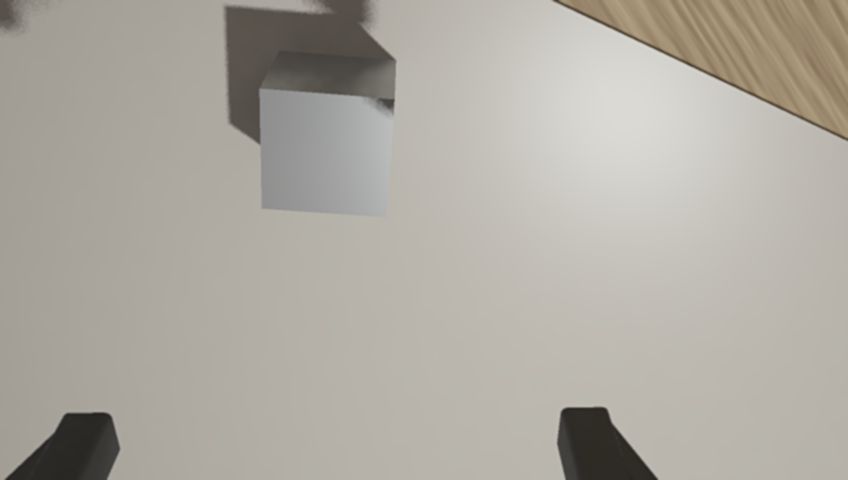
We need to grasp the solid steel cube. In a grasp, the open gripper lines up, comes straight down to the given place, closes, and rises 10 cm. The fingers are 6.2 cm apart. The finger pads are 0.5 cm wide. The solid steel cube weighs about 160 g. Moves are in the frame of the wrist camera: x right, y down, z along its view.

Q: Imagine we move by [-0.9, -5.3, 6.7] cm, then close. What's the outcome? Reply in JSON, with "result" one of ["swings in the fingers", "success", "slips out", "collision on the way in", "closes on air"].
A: {"result": "success"}

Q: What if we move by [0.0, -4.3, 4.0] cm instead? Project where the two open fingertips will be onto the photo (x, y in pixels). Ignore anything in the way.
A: [201, 155] and [521, 154]

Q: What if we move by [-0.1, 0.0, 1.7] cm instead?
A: [152, 401] and [531, 397]

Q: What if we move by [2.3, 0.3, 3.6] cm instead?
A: [318, 400] and [648, 396]
